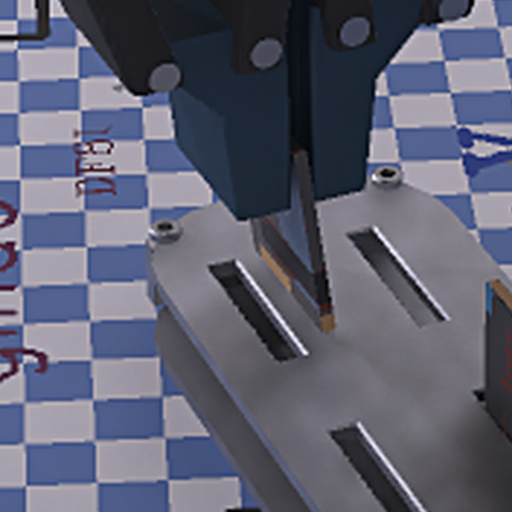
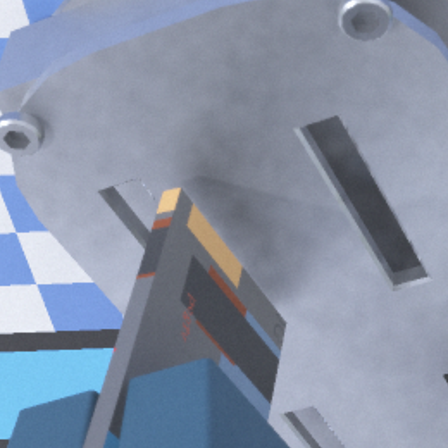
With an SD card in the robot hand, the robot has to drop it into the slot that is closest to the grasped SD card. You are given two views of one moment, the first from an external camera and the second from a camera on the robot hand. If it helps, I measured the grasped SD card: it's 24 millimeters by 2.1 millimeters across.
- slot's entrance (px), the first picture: (256, 309)
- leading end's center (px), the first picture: (295, 289)
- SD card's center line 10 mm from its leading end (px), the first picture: (285, 235)
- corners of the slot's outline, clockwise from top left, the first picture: (209, 267), (235, 260), (305, 353), (278, 360)
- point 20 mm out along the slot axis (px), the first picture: (253, 195)
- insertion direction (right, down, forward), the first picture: [0.06, 0.86, 0.51]
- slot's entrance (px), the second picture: (180, 264)
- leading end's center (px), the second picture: (229, 259)
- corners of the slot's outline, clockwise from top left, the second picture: (102, 192), (137, 181), (250, 327), (218, 335)
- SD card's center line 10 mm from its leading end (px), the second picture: (210, 337)
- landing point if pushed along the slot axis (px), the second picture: (230, 247)
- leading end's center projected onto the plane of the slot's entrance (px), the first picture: (295, 298)
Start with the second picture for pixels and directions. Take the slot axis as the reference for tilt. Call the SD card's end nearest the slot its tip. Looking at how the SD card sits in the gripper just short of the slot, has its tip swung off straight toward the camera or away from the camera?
Its tip has swung 4° toward the camera.
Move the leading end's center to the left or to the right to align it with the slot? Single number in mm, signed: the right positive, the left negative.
-5
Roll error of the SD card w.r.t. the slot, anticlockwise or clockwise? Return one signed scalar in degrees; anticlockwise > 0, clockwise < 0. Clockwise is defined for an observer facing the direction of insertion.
1
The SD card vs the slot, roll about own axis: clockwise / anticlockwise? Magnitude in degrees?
anticlockwise, 1°
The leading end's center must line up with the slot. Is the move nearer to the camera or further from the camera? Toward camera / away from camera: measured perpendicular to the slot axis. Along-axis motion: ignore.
further
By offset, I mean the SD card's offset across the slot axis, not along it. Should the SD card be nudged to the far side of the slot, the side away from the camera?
Yes
